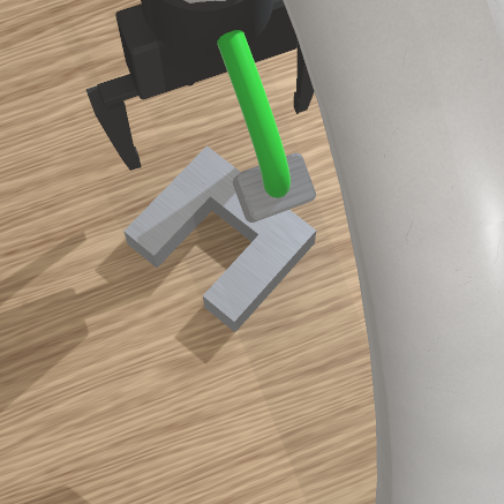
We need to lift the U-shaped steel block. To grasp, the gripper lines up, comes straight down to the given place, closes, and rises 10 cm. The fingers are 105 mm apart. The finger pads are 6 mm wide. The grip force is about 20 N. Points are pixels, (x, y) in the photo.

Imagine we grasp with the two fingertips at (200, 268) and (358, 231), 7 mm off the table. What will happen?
It's held firmly, and lifts cleanly.
